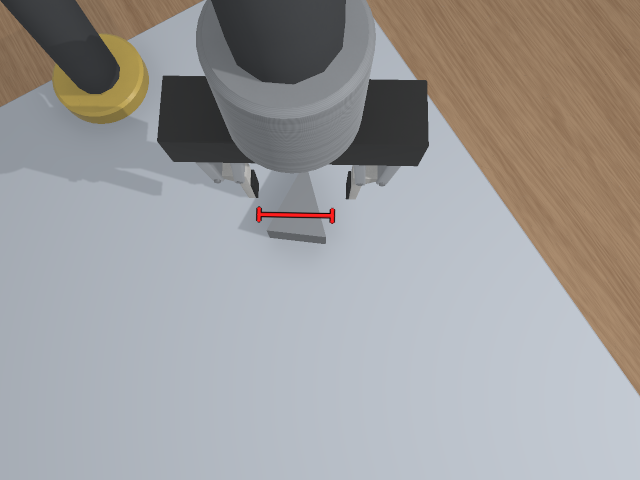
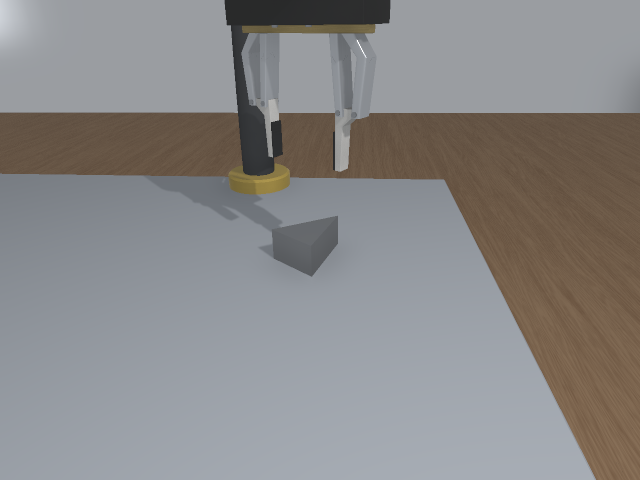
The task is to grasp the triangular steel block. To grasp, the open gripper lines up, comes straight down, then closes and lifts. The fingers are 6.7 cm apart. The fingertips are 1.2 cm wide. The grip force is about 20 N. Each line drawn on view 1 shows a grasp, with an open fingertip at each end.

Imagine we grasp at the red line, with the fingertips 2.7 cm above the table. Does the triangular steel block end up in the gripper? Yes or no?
Yes
